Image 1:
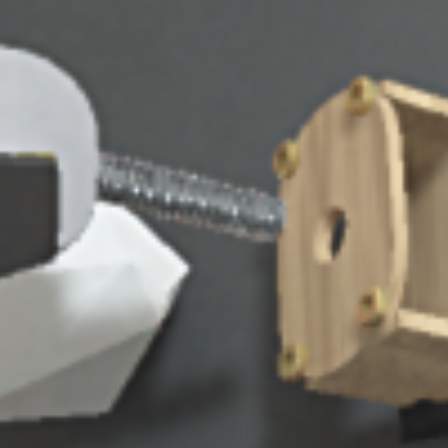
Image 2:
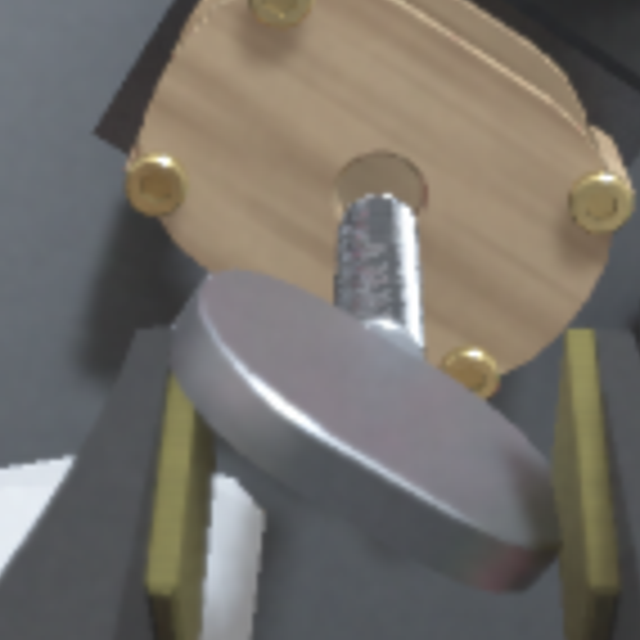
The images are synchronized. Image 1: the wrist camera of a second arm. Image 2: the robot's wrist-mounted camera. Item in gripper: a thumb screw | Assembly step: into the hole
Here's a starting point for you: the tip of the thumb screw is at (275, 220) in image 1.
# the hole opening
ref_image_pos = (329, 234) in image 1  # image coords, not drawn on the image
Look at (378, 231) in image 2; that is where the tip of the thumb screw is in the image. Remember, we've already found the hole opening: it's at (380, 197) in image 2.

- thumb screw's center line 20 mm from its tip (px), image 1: (162, 192)
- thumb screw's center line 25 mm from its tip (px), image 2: (377, 330)
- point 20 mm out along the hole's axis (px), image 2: (379, 266)
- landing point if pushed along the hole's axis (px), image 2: (378, 197)
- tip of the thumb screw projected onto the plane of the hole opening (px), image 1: (329, 234)
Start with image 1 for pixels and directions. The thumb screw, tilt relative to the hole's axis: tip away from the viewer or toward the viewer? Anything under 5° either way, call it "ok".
ok
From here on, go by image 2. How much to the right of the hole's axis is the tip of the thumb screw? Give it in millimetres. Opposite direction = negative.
-0.2
